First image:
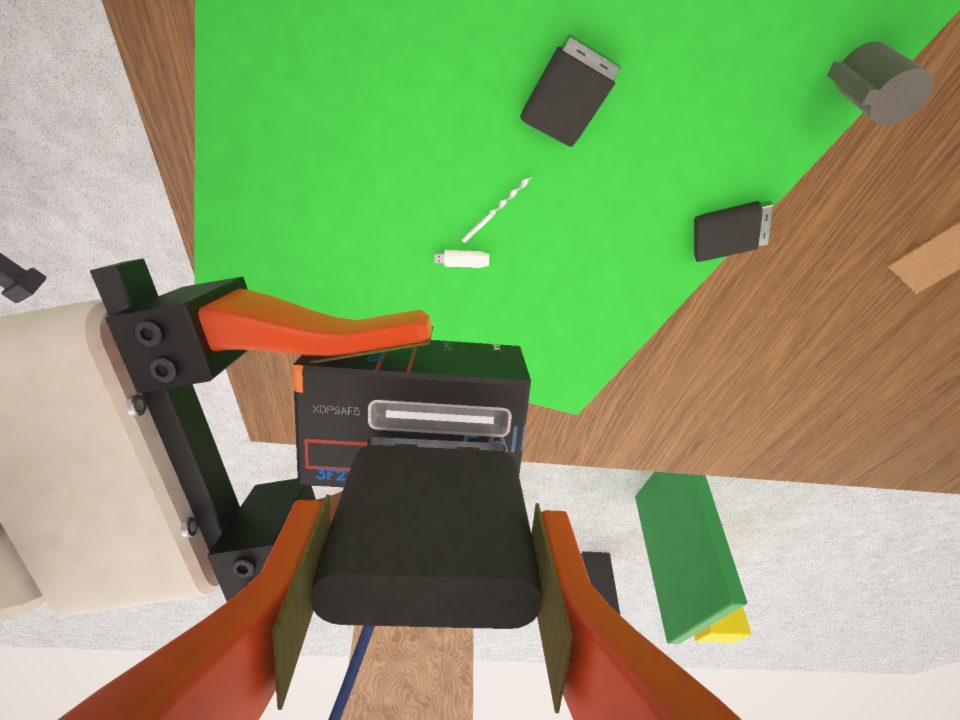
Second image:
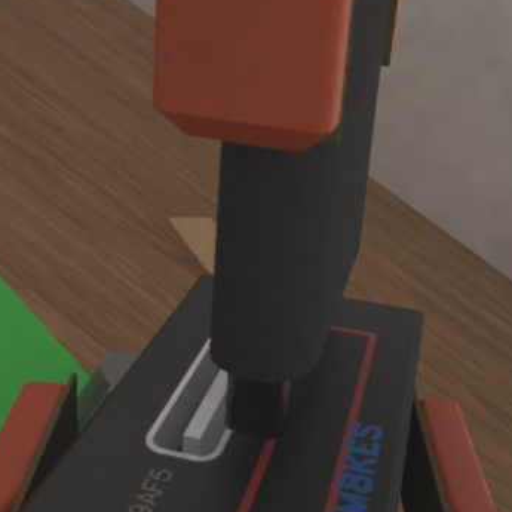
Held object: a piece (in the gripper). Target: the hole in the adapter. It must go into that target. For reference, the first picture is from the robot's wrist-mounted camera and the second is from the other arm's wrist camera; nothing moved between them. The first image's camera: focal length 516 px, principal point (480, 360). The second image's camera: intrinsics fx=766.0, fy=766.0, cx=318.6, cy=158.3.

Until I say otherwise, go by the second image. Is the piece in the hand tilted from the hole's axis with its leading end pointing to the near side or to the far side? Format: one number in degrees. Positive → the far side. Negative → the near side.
-1

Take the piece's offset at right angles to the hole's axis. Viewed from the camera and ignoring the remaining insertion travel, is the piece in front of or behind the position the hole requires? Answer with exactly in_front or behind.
in_front

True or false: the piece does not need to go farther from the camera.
False

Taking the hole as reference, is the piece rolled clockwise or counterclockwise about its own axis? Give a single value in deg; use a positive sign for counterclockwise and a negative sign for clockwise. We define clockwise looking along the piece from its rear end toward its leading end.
0
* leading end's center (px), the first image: (437, 450)
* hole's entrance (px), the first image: (439, 418)
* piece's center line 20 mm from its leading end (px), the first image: (433, 503)
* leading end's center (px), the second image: (290, 349)
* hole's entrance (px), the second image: (230, 360)
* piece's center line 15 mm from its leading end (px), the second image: (302, 223)
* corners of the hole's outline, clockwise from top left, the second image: (244, 291), (289, 300), (211, 459), (147, 445)
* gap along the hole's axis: 3.0 mm
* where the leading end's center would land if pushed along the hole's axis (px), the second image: (288, 372)
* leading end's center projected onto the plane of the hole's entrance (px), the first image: (437, 444)
